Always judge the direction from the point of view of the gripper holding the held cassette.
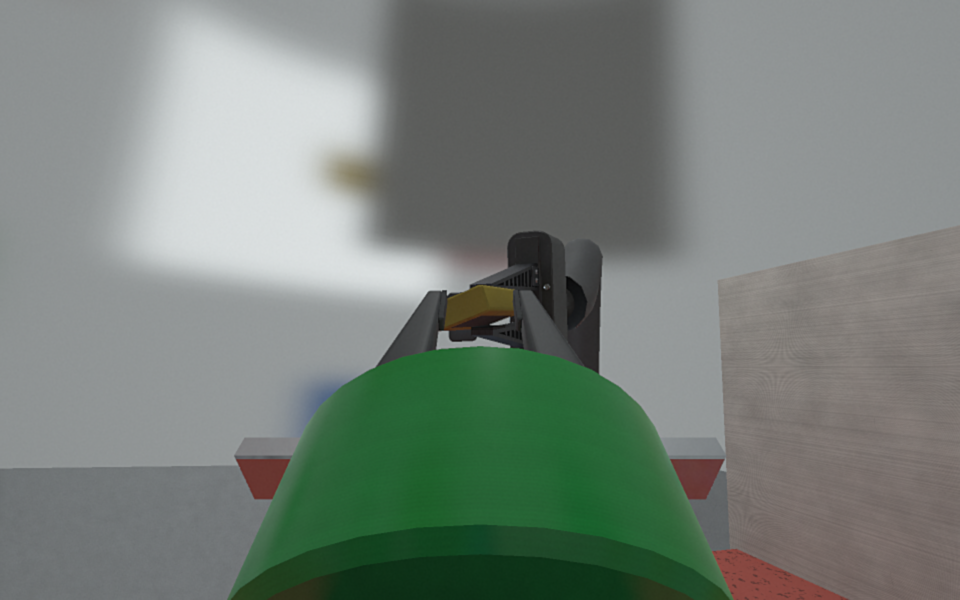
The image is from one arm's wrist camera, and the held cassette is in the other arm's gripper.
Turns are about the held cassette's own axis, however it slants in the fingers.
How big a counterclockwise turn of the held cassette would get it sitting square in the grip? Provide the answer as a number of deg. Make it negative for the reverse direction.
19

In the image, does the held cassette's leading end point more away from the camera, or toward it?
toward
